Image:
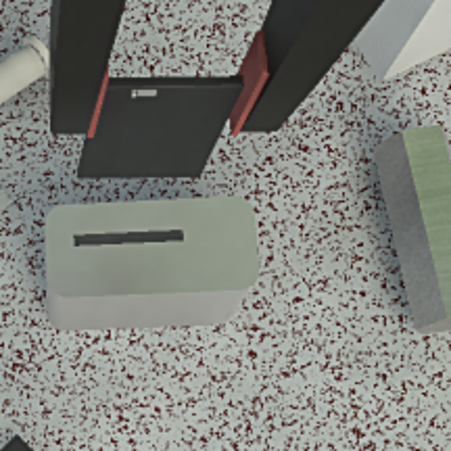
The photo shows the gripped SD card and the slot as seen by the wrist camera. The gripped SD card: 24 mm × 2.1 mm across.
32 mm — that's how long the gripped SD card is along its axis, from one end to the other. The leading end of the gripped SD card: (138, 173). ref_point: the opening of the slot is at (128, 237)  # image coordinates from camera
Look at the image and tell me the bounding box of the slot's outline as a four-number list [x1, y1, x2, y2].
[73, 229, 183, 246]

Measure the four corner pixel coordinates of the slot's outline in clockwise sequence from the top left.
(73, 234), (183, 229), (183, 240), (73, 246)

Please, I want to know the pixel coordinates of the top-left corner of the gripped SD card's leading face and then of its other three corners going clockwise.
(76, 169), (198, 168), (199, 177), (77, 179)

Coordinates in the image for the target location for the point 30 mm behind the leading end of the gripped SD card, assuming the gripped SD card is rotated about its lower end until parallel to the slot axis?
(153, 103)

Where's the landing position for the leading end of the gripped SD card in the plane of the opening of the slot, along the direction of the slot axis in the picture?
(125, 229)

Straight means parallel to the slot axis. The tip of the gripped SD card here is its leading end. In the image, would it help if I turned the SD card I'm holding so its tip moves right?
Yes

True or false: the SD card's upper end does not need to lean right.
true

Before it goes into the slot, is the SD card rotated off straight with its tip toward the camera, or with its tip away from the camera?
It's rotated with its tip toward the camera.

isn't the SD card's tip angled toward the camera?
yes

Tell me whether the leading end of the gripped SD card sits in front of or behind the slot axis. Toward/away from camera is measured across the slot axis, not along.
behind
